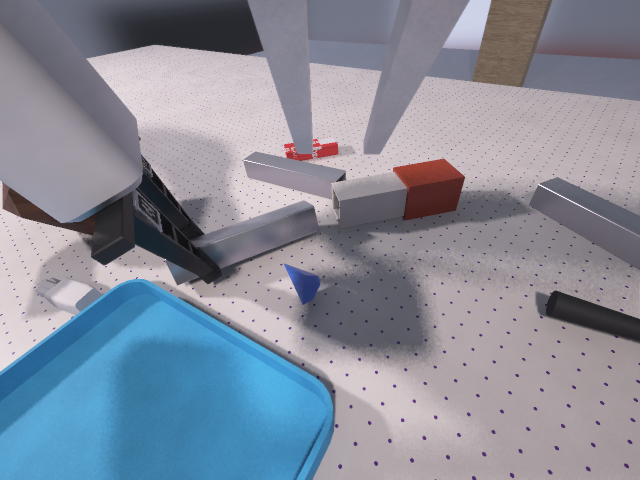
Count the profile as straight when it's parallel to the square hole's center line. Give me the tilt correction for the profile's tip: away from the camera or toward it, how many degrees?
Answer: Toward the camera, 13°
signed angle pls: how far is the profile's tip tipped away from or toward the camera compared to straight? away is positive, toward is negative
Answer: +13°
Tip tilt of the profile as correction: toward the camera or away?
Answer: As correction, the tip should be tilted 13° toward the camera.
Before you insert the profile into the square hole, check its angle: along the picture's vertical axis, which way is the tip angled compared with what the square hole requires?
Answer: Up
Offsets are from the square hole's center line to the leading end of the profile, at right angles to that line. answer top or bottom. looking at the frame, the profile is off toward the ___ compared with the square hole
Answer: bottom
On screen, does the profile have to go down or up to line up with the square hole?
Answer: Up
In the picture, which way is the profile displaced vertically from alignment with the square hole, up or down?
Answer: Down
